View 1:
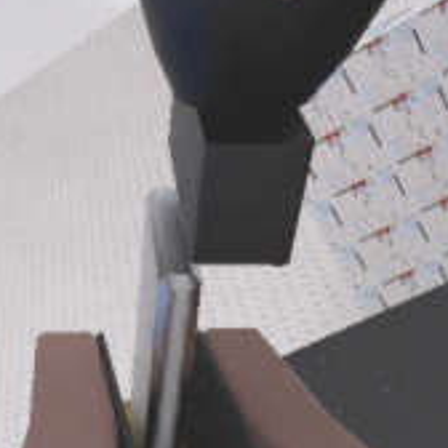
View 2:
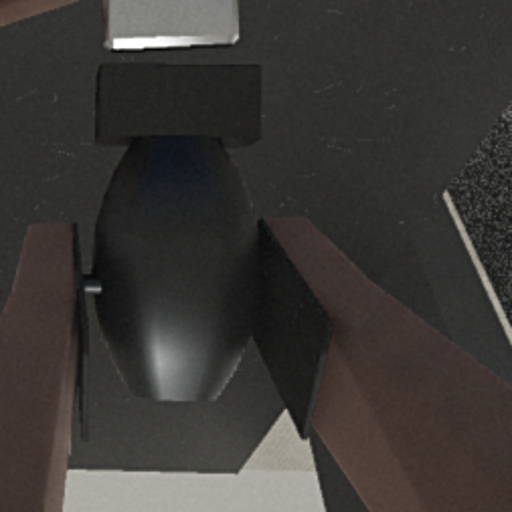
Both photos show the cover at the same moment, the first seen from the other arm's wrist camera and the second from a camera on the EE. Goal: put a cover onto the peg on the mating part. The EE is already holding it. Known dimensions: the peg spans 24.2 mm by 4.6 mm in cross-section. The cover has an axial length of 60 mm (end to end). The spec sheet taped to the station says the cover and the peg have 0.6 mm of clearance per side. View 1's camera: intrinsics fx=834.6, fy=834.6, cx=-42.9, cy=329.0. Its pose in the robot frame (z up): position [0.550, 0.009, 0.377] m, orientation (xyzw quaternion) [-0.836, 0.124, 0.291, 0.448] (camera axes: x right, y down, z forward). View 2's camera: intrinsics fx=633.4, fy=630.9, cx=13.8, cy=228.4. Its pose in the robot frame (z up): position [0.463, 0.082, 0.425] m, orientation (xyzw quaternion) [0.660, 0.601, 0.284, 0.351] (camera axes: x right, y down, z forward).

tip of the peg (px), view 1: (172, 226)
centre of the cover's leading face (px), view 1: (221, 197)
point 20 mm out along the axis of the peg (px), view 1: (190, 52)
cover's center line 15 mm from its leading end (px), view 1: (239, 69)
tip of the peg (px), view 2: (170, 47)
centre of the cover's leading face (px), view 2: (175, 71)
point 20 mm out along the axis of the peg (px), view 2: (174, 156)
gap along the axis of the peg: 0.3 cm
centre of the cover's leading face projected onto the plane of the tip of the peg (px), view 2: (174, 56)
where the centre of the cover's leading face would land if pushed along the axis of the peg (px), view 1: (218, 219)

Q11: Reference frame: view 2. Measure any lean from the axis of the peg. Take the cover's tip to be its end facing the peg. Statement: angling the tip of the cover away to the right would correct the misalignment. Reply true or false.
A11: false

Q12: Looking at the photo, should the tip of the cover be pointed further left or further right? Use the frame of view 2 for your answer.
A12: It should be pointed further left.

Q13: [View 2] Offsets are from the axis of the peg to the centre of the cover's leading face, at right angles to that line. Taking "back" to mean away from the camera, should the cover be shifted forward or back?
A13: forward

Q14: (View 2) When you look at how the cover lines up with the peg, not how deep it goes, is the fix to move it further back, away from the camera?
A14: No

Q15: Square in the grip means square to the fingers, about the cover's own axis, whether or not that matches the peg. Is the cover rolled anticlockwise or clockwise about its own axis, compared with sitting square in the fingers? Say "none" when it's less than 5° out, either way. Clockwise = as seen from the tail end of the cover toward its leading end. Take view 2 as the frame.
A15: none

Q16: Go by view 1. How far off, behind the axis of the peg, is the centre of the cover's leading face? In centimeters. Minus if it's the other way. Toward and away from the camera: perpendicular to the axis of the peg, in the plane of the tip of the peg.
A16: 0.3

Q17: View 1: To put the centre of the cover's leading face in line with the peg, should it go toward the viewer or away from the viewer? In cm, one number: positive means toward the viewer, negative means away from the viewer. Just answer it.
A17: 0.3
